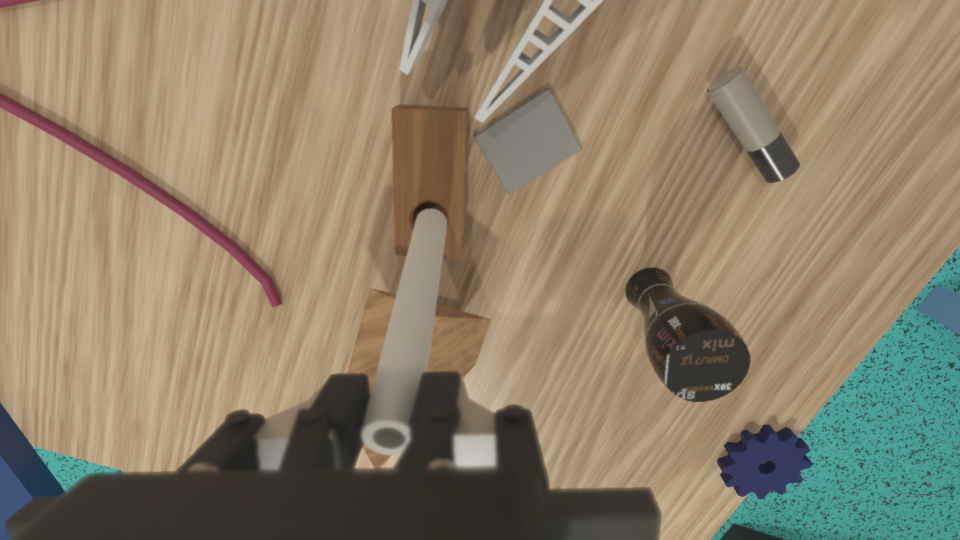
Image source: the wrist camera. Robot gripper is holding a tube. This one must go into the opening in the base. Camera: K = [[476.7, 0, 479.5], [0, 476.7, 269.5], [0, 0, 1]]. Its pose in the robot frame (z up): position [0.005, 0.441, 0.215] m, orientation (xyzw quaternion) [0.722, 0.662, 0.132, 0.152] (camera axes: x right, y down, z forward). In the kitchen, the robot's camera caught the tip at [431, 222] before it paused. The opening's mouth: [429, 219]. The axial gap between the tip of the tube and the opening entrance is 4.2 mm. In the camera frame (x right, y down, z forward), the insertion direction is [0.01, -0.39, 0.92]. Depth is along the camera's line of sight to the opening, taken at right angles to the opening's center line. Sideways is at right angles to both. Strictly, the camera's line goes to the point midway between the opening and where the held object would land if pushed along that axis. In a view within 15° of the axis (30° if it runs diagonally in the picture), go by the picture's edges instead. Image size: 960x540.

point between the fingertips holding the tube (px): [396, 397]
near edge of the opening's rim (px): [434, 203]
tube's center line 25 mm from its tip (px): [425, 253]
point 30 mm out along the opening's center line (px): [420, 243]
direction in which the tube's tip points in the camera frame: [0.01, -0.54, 0.84]
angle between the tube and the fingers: 16 degrees
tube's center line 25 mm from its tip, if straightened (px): [424, 243]
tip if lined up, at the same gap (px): [427, 222]
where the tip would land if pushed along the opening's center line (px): [432, 219]
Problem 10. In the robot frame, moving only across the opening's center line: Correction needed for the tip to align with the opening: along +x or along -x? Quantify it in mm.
0.3 mm -x
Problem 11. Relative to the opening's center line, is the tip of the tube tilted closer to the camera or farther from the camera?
closer
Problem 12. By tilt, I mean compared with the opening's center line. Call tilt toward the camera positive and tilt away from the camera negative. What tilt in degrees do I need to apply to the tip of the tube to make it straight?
-9°
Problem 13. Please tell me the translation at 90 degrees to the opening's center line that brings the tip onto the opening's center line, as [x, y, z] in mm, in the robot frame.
[-0.3, -1.5, 0.0]
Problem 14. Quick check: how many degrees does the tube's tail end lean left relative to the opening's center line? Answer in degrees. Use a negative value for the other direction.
-4
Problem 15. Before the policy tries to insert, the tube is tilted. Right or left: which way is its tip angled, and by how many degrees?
Left, 4 degrees
